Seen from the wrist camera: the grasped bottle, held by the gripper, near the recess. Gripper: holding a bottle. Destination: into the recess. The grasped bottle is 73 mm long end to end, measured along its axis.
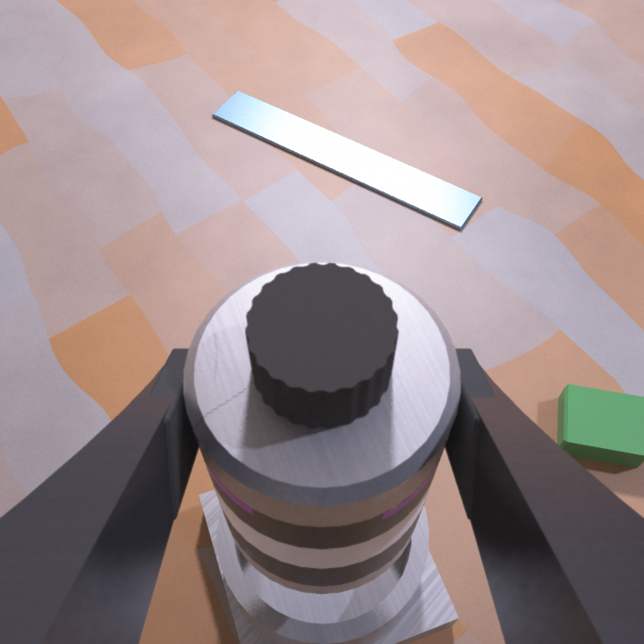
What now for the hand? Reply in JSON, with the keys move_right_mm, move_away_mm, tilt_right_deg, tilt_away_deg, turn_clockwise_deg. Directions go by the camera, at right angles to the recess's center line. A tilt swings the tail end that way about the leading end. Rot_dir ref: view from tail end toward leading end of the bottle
{"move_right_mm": 0.3, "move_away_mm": 0.3, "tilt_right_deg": 0, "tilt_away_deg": 0, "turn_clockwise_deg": 0}
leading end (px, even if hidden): (322, 495)
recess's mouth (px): (323, 529)
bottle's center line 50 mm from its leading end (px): (321, 396)
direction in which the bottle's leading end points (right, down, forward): [0.00, 0.54, 0.84]
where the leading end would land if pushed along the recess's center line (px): (322, 530)
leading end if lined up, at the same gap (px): (323, 494)
